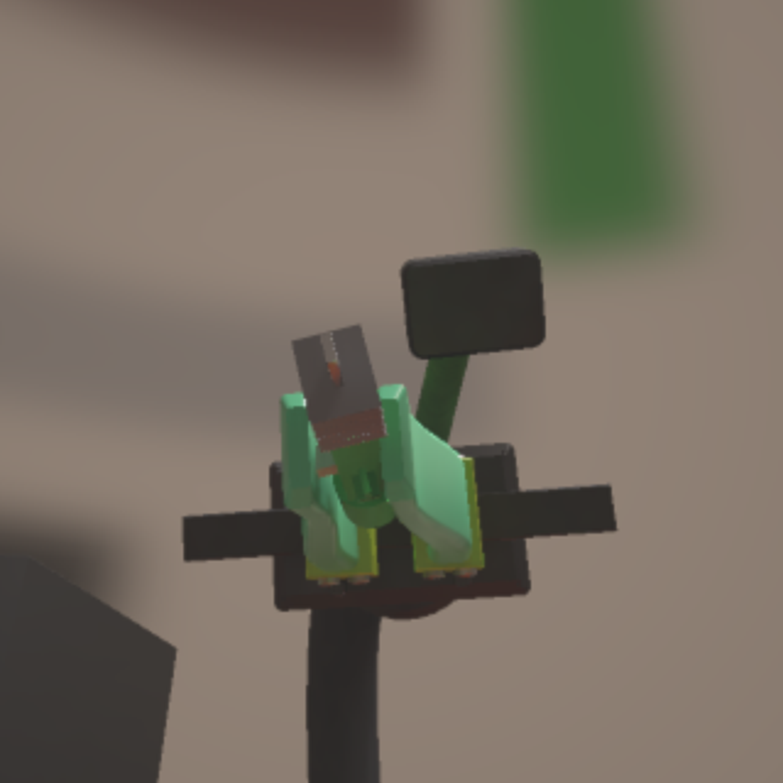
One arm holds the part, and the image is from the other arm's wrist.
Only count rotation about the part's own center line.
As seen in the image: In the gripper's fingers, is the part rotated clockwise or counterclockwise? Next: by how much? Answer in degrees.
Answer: 10° counterclockwise
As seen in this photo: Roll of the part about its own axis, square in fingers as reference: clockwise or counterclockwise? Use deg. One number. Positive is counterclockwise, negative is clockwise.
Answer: 10
